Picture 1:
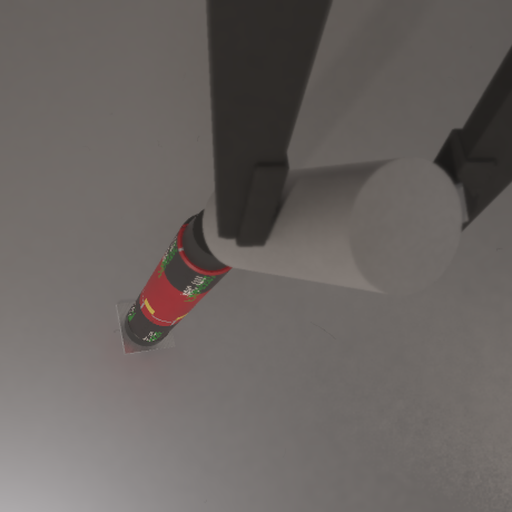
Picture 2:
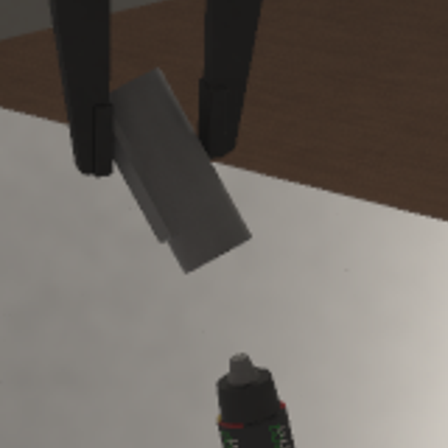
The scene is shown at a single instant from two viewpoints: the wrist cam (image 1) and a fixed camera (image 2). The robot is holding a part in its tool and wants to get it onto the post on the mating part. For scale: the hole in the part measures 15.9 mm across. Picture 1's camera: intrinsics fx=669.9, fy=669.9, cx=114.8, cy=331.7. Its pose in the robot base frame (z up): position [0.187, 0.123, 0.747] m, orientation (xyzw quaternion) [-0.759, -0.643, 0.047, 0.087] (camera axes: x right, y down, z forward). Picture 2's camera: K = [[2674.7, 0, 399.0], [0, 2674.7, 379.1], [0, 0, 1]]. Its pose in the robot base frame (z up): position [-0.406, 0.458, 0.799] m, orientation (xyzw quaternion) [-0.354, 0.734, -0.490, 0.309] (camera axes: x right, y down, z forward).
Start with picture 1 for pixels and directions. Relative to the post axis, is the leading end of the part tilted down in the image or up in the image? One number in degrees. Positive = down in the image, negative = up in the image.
-21
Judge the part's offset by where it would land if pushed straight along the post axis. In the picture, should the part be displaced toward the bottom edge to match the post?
No
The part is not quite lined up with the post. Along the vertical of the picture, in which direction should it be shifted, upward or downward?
Upward
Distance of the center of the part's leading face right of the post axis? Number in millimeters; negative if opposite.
-3.3
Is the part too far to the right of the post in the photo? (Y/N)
N
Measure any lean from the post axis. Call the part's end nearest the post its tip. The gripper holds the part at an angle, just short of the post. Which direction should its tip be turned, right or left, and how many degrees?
Right, 11 degrees
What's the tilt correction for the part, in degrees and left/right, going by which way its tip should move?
11° right
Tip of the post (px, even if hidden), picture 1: (226, 222)
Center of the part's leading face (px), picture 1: (244, 222)
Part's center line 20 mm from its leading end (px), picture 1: (299, 224)
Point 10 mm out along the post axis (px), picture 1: (238, 206)
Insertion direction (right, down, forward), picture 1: [-0.12, 0.21, 0.97]
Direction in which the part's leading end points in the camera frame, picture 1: [-0.30, -0.17, 0.94]
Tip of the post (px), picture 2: (239, 357)
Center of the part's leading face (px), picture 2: (219, 256)
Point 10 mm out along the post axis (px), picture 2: (230, 319)
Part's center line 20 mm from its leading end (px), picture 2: (178, 183)
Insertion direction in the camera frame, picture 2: [0.18, 0.91, 0.37]
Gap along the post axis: 23.0 mm
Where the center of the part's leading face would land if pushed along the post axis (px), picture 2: (238, 343)
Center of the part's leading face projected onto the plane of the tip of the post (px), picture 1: (214, 257)
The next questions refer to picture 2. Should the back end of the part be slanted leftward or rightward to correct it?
It should be slanted rightward.
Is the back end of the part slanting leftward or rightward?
It slants leftward.
